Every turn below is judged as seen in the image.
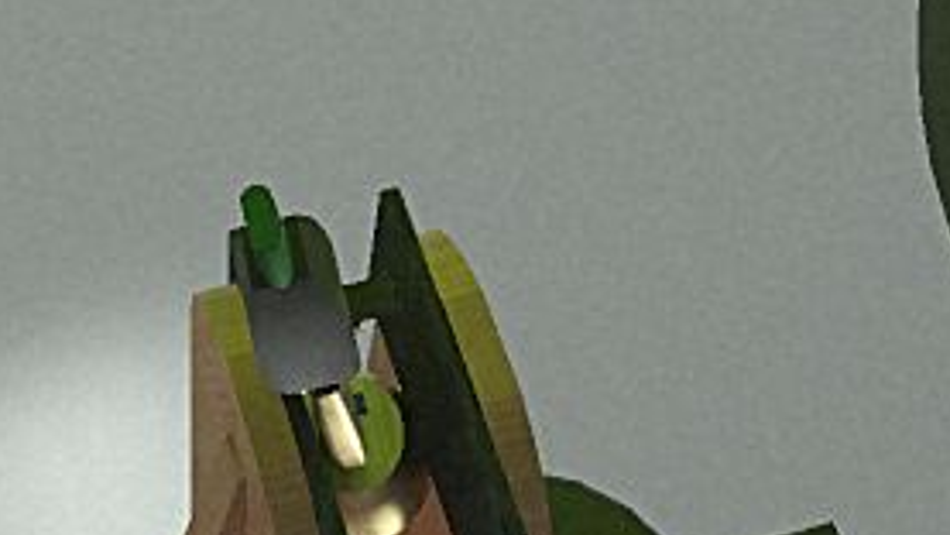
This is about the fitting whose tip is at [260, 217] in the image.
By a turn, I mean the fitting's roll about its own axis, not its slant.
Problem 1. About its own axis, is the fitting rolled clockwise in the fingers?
Yes
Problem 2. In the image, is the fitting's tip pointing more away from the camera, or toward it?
Toward
